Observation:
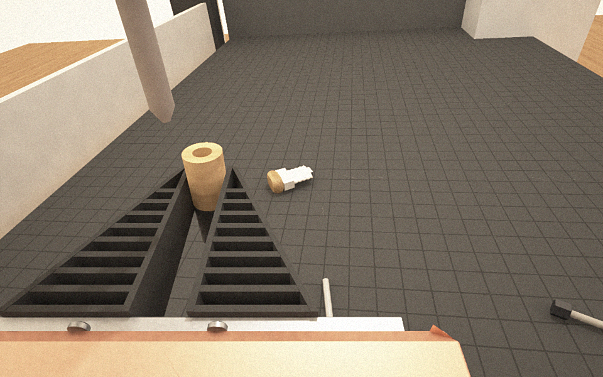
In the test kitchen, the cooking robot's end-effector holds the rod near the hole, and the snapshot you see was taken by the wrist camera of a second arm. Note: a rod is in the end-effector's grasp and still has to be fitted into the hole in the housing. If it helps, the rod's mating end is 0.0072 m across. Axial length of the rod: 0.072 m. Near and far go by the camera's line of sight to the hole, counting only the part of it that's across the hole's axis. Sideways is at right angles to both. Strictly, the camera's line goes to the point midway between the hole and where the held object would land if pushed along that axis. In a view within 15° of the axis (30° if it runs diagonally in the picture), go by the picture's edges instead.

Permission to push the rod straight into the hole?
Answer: Not yet. Swing the rod's rear end 3° toward the camera, pivoting on its leading end. Shift the rod 9 mm right and 15 mm away from the camera. Then push it straight in.

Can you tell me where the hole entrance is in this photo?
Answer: (202, 152)

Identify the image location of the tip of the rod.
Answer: (166, 121)

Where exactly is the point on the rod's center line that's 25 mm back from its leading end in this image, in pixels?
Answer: (140, 31)

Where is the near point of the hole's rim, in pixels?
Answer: (203, 157)

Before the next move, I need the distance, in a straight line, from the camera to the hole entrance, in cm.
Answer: 13.5 cm

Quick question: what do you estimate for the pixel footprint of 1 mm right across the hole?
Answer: 2.7

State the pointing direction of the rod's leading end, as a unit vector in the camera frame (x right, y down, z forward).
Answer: [0.05, 0.82, 0.57]

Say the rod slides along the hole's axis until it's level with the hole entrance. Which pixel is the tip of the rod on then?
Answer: (181, 178)

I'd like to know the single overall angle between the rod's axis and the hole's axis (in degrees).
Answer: 3°
